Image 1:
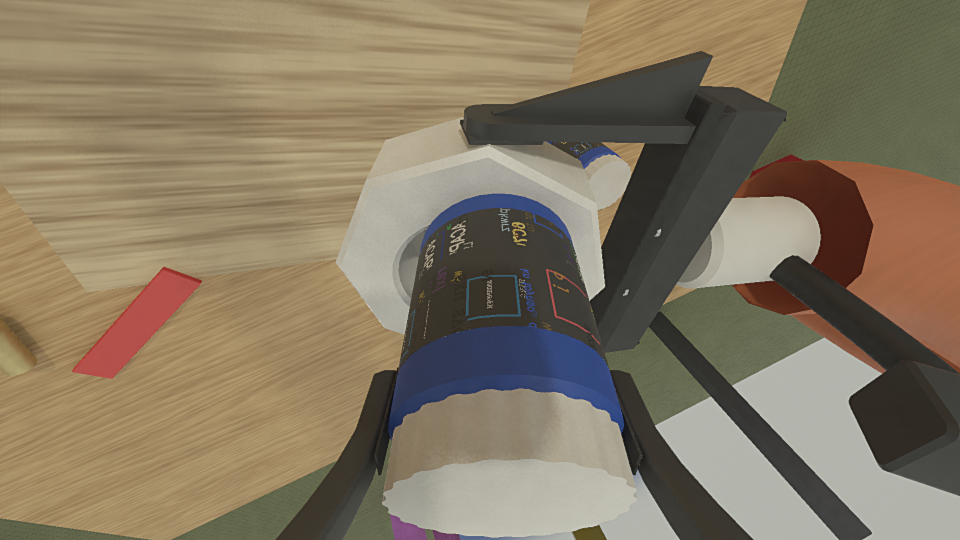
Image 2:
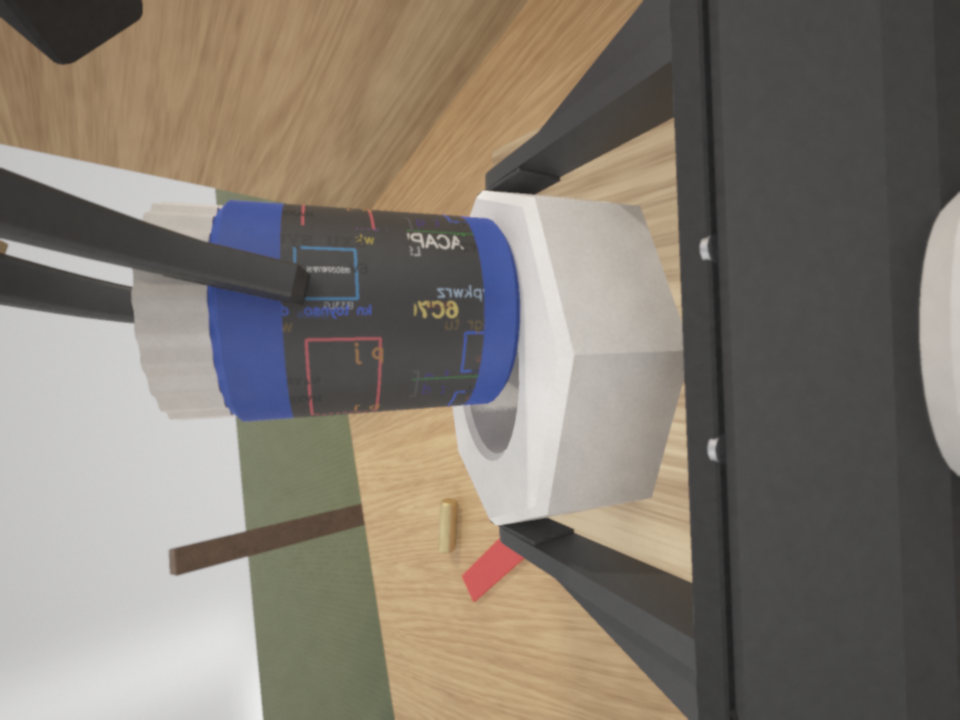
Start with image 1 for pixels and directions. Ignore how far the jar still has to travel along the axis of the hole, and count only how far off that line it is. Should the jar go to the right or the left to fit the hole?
It should go to the left.

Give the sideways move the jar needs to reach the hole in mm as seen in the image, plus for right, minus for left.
-9.2 mm

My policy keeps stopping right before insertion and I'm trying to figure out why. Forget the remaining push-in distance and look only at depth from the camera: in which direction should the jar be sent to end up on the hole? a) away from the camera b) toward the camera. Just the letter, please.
a
